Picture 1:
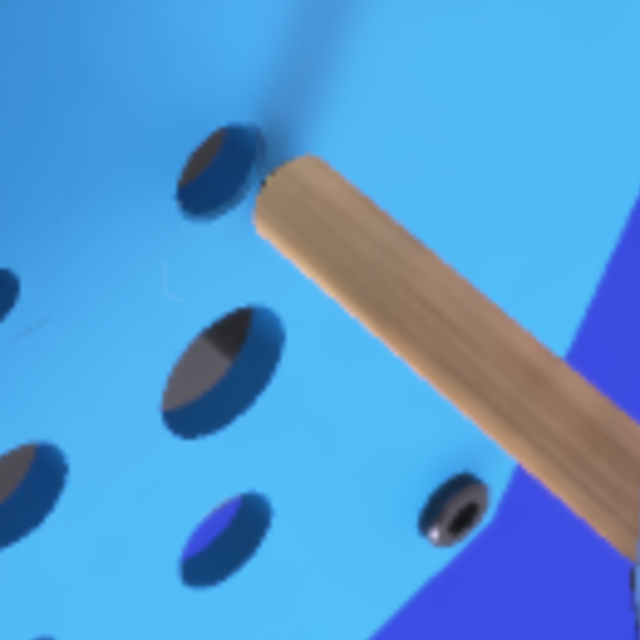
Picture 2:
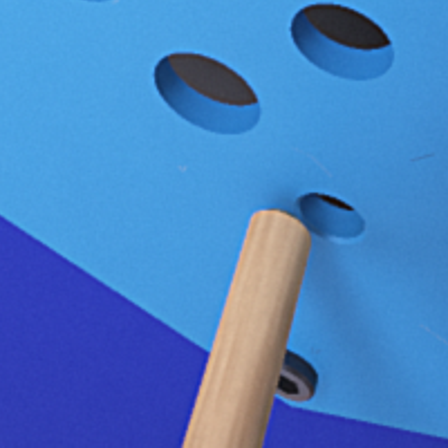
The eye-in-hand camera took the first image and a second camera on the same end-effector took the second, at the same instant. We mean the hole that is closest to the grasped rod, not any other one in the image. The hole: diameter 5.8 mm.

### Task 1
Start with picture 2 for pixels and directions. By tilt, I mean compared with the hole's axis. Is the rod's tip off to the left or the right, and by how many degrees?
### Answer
The left, 2°
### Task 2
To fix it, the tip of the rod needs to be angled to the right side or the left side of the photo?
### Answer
It needs to be angled to the right side.
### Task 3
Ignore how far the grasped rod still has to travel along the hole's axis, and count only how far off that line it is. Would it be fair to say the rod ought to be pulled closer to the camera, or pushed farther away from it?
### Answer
pulled
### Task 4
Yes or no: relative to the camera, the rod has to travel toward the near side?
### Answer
Yes
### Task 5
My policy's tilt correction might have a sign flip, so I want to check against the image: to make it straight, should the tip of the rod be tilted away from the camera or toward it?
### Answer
The tip should be tilted toward the camera.
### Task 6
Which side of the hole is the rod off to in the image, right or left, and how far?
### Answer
Left, 3.7 mm
